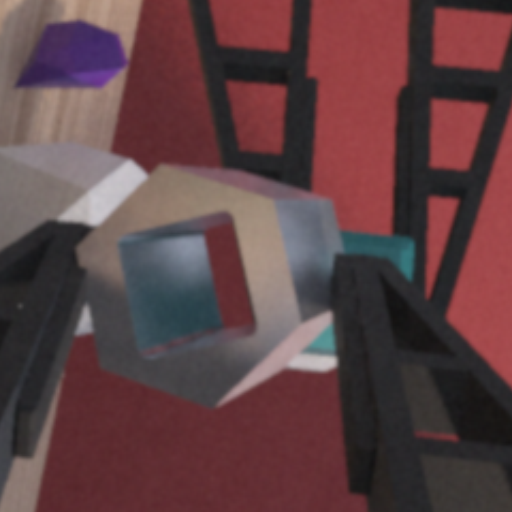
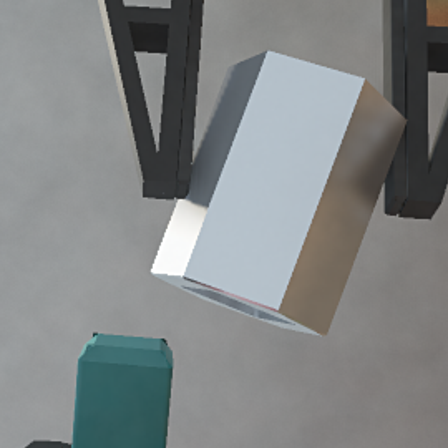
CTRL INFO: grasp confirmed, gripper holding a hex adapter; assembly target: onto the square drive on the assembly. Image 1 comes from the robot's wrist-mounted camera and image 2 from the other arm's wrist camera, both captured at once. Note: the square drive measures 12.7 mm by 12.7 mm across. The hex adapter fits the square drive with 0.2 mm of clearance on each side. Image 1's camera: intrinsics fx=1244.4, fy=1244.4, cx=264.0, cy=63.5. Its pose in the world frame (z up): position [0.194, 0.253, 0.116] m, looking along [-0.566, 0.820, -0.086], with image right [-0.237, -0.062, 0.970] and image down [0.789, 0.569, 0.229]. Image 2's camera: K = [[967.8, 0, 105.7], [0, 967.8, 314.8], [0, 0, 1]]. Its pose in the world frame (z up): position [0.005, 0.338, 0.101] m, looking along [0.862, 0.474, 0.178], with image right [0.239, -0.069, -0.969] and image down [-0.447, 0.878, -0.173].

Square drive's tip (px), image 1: (366, 278)
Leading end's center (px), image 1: (260, 268)
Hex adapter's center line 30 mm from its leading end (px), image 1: (189, 283)
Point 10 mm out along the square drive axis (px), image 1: (376, 270)
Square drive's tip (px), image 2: (128, 341)
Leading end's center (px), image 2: (236, 305)
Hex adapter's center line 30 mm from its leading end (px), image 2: (312, 101)
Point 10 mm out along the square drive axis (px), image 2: (133, 269)
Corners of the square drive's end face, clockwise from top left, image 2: (93, 332), (166, 338), (166, 351), (87, 345)
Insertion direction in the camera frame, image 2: [-0.07, 0.99, 0.15]
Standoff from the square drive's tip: 6.2 mm
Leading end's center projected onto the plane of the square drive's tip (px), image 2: (231, 349)
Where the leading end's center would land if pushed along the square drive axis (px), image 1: (258, 273)
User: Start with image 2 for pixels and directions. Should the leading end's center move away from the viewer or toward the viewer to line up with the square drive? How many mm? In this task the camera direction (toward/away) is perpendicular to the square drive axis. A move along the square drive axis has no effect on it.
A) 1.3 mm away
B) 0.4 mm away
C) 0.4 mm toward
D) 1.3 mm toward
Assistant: D
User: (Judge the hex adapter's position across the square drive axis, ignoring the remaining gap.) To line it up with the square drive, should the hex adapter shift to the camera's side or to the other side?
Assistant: the camera's side
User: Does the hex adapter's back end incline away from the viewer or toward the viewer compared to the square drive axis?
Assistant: Away
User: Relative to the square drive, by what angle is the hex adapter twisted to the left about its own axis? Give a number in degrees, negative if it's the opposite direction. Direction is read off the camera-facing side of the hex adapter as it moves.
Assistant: -18
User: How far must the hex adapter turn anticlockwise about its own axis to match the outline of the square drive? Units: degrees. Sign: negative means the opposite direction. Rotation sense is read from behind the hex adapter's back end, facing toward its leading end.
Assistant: -18
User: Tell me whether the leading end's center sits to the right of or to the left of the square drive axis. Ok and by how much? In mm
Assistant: Right, 14.3 mm
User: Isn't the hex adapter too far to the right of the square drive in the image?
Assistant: Yes
